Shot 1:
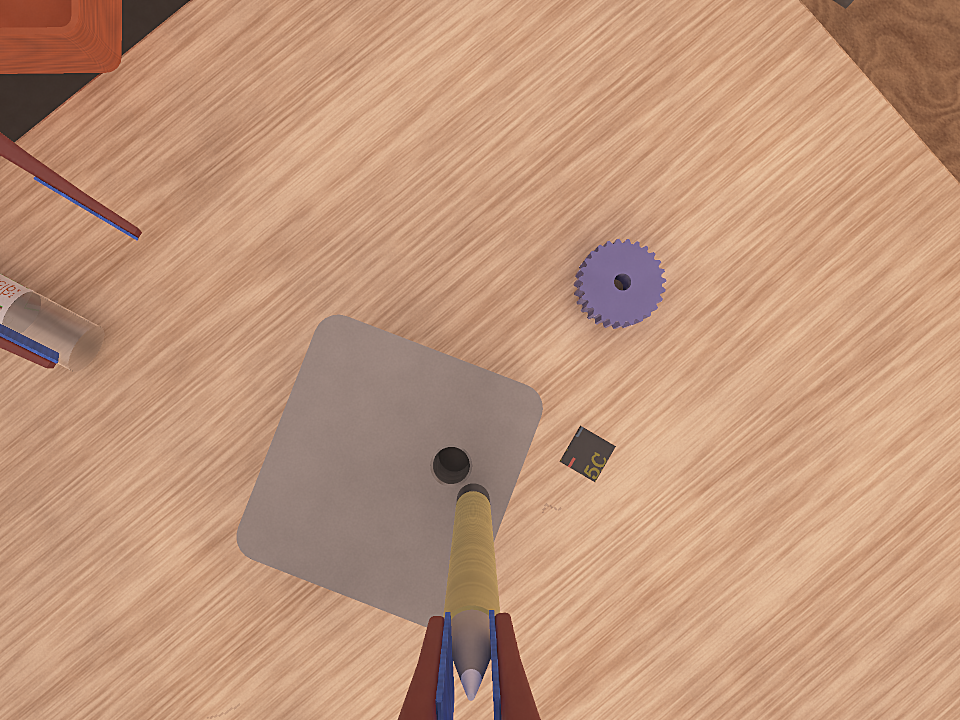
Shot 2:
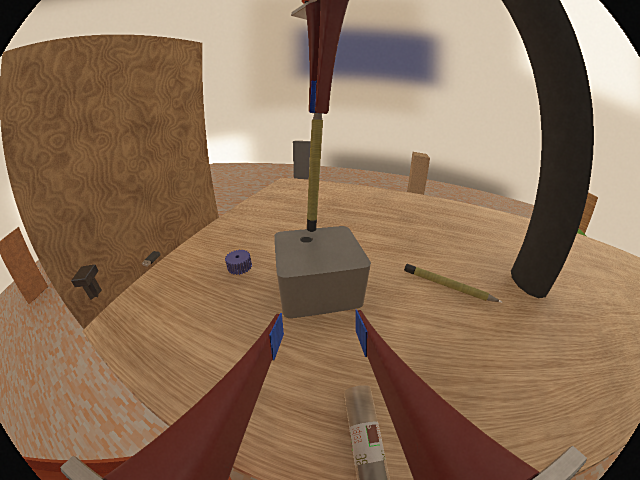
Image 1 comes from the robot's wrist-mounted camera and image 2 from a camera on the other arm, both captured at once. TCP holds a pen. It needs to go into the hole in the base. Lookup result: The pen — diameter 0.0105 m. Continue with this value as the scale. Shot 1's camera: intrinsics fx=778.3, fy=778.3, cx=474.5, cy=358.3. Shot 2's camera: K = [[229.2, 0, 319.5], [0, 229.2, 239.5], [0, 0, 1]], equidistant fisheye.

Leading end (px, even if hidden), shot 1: (473, 499)
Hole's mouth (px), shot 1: (451, 465)
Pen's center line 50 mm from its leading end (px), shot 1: (472, 539)
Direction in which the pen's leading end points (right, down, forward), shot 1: [0.00, -0.03, 1.00]
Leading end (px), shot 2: (311, 230)
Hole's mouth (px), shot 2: (306, 239)
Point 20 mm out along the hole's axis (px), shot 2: (306, 221)
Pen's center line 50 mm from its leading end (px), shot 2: (313, 184)
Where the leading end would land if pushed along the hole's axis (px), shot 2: (311, 233)
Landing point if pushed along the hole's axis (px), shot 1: (473, 497)
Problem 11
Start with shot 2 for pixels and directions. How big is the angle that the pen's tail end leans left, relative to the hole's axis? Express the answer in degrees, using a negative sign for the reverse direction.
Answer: -3.2
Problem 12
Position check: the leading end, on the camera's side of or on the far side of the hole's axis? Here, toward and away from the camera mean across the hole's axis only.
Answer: Far side
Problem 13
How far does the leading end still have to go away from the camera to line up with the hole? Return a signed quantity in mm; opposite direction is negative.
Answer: -11
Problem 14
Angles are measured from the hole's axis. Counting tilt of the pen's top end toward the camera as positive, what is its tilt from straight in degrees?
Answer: -2.0°
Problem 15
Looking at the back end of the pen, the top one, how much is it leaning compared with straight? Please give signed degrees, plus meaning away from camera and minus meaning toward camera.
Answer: +2.0°
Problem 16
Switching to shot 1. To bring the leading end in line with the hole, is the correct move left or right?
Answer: Left
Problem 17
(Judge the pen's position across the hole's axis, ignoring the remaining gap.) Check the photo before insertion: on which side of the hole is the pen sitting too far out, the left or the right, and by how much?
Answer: The right, 7 mm
